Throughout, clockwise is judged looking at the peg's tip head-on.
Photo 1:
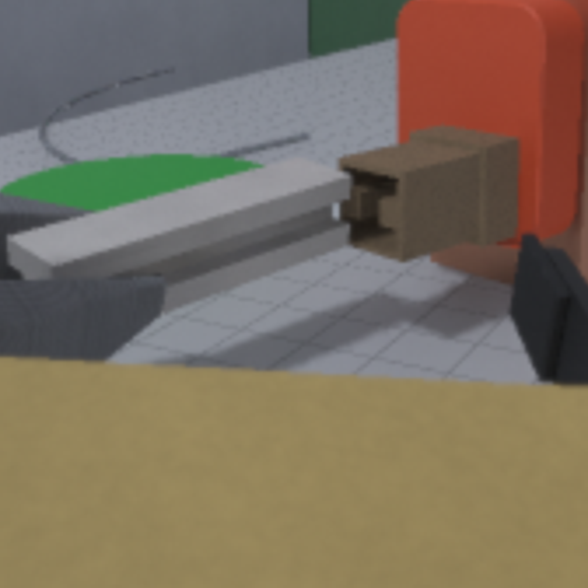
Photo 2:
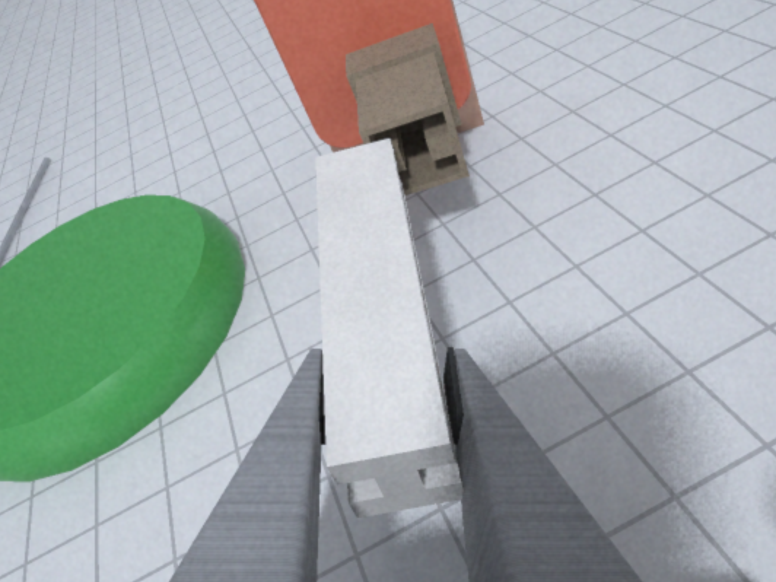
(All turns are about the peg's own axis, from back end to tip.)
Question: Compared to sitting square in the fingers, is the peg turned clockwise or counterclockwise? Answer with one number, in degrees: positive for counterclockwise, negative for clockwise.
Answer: -14

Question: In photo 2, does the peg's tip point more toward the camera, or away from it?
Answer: away
